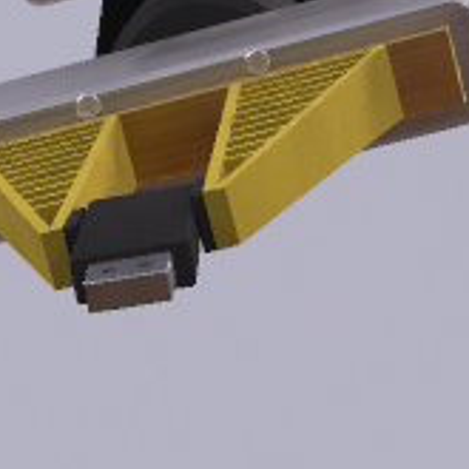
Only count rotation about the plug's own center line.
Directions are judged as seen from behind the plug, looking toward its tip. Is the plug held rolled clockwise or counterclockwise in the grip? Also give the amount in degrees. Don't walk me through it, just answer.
5° counterclockwise
